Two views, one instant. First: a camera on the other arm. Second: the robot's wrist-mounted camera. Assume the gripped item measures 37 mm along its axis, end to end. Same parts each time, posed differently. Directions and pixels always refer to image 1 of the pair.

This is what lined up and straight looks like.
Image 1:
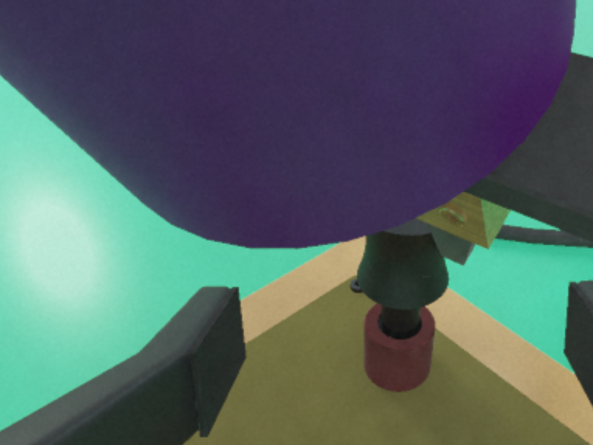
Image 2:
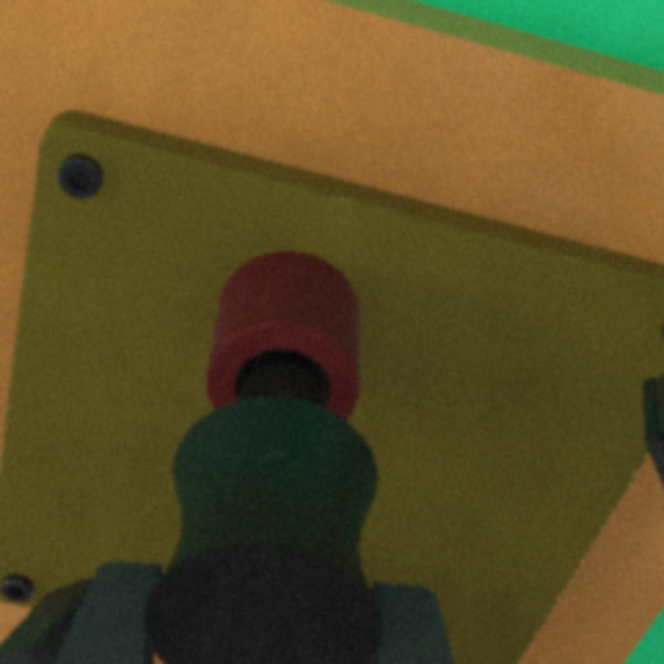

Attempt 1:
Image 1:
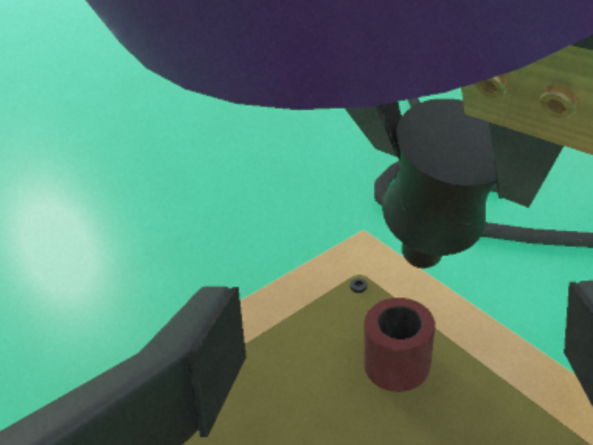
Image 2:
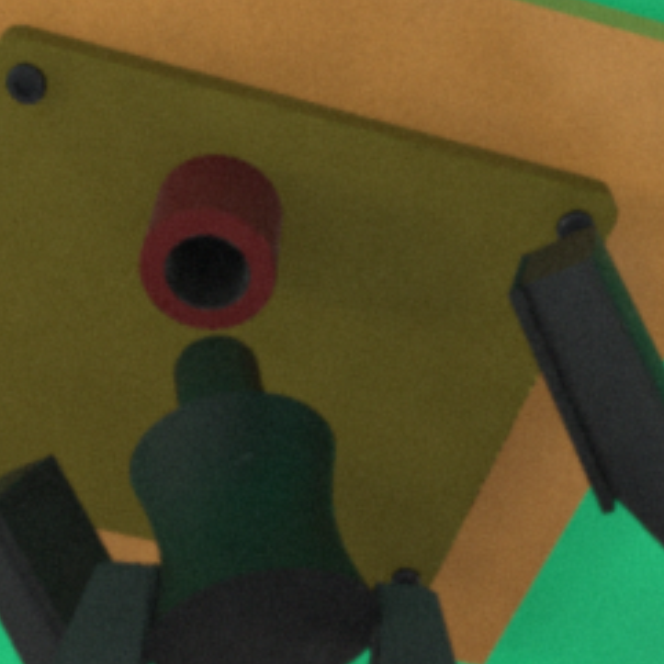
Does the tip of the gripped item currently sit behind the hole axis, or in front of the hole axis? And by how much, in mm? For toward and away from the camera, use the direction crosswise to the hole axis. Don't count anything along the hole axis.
Behind, 0.5 mm
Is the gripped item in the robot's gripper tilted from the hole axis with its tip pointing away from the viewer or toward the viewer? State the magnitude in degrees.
Away, 14°
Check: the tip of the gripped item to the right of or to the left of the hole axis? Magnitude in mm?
Right, 3.9 mm

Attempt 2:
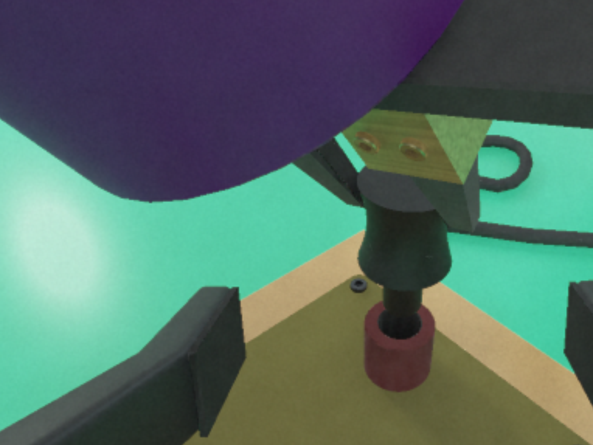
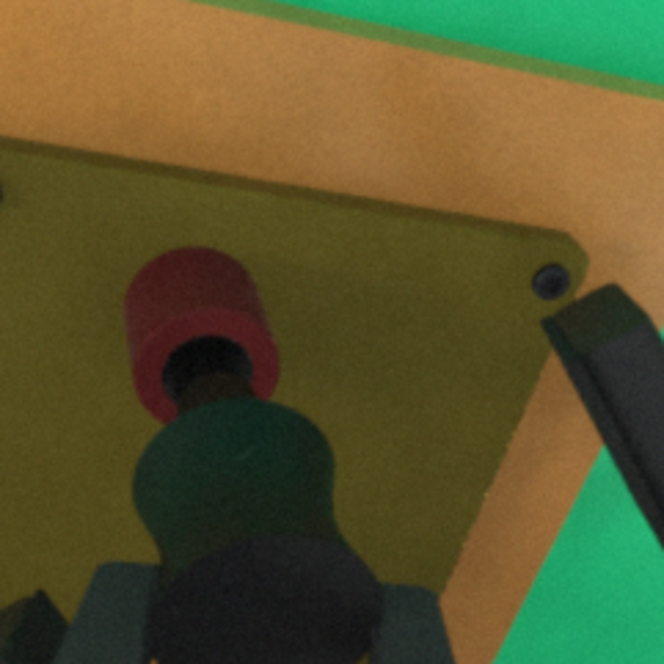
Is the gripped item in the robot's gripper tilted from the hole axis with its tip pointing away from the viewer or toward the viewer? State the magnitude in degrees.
0°
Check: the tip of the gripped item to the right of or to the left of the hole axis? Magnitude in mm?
Right, 0.2 mm

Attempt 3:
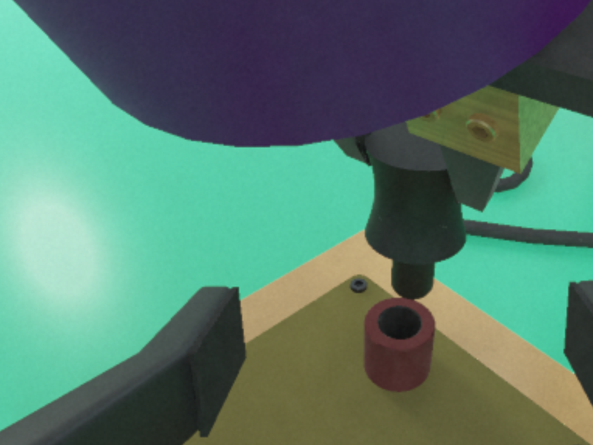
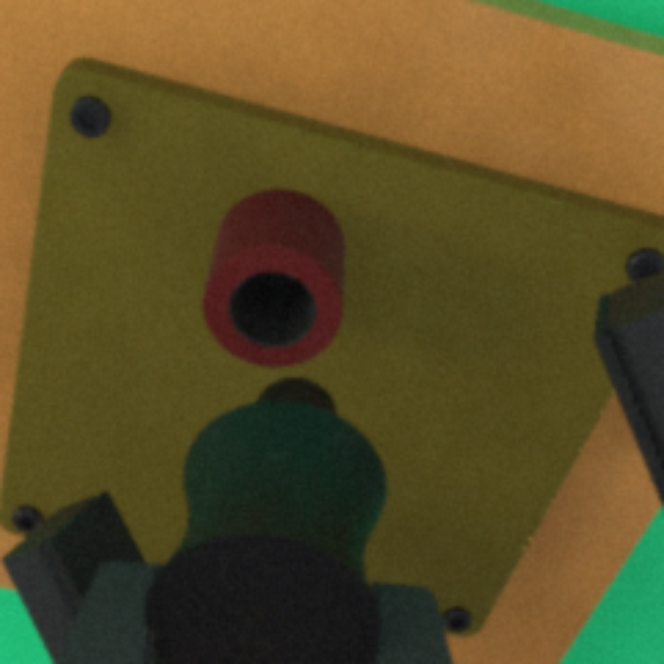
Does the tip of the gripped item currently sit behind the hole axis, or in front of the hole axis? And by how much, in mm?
In front, 4.5 mm
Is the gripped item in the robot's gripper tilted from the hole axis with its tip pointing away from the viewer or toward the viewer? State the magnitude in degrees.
Toward, 3°
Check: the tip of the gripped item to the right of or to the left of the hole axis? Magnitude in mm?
Right, 2.3 mm

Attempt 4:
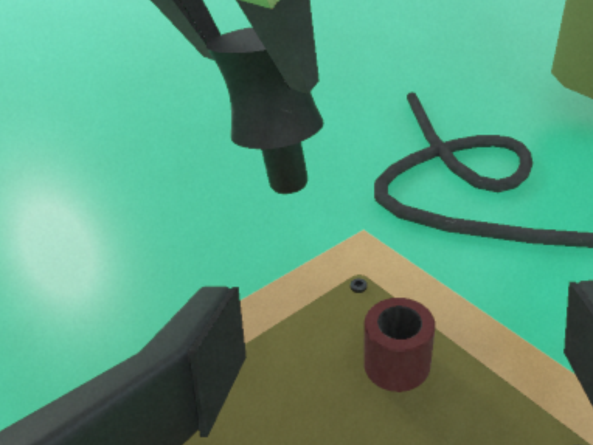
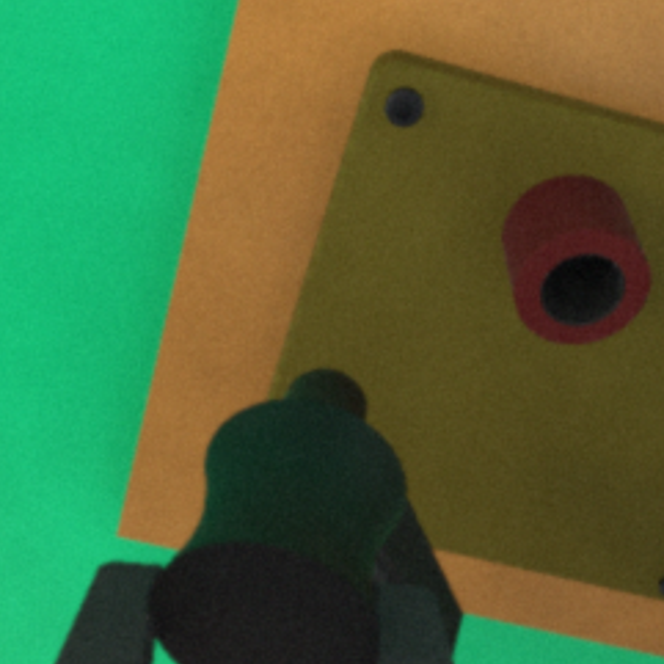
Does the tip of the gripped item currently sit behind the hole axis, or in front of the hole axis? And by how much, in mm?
Behind, 21.2 mm
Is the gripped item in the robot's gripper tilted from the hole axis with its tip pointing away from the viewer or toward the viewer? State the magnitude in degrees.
Toward, 5°
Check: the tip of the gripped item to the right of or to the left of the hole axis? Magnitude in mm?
Left, 27.4 mm

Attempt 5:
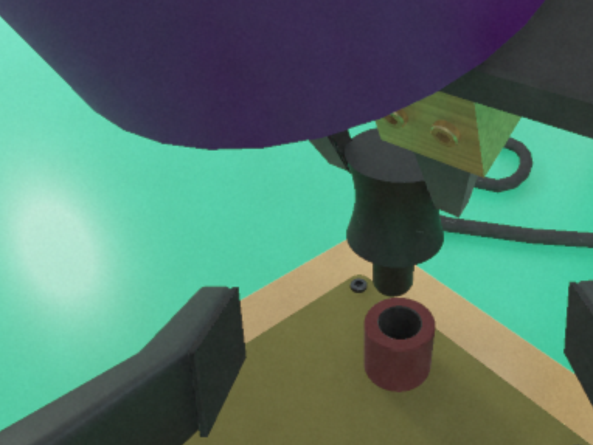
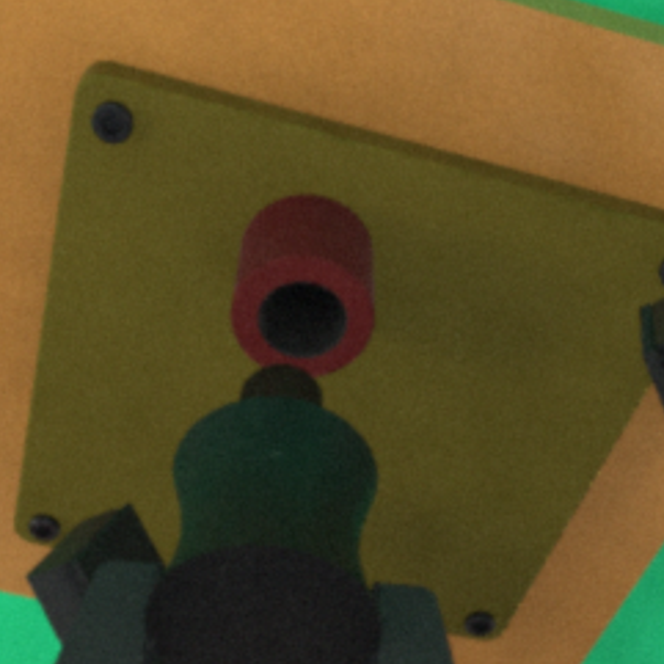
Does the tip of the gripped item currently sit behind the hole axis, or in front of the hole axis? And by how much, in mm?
In front, 0.3 mm
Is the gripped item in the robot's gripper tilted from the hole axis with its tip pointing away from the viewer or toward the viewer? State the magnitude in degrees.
0°
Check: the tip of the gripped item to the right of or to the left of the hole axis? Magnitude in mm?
Left, 2.3 mm
